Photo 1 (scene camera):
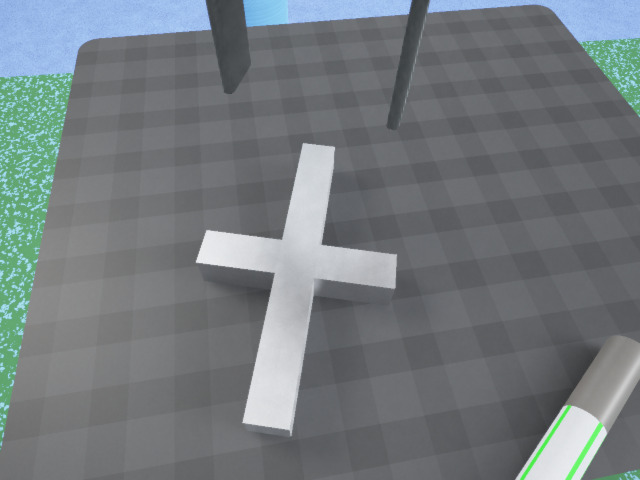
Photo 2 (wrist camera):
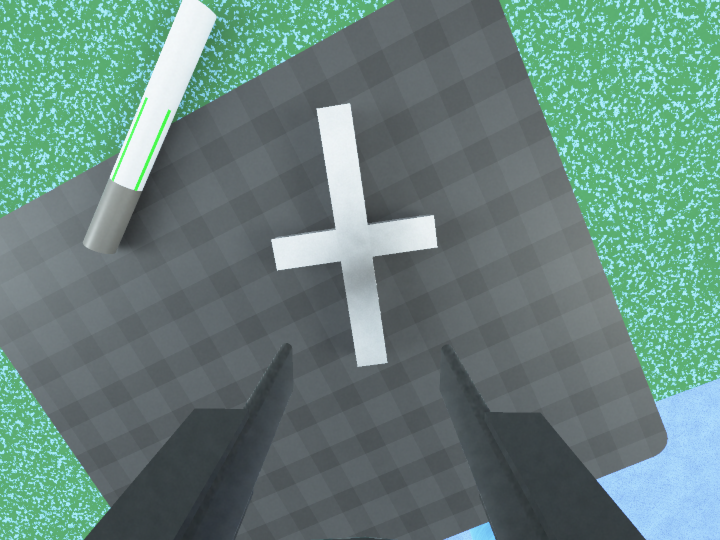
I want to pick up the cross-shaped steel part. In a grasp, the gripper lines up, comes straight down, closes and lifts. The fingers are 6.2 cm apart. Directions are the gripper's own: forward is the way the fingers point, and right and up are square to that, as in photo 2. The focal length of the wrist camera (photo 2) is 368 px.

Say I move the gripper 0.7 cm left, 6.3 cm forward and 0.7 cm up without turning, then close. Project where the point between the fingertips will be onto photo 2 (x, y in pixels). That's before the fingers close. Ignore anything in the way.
(355, 309)

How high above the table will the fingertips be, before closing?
0.4 cm

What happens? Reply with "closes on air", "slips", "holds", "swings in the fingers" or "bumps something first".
holds

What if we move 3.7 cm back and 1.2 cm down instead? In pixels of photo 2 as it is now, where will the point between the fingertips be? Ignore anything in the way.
(365, 450)

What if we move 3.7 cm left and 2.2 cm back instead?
(265, 392)

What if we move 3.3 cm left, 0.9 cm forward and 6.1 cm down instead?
(296, 478)
